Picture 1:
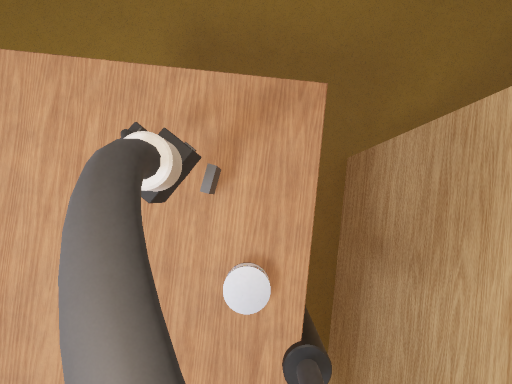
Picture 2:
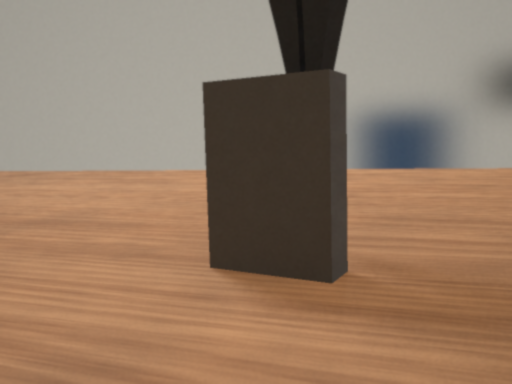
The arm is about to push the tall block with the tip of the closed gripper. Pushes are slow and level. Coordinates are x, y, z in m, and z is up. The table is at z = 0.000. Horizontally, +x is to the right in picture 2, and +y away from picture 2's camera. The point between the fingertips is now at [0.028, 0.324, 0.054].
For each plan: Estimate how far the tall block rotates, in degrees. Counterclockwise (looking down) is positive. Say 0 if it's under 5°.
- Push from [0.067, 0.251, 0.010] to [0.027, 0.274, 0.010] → 0
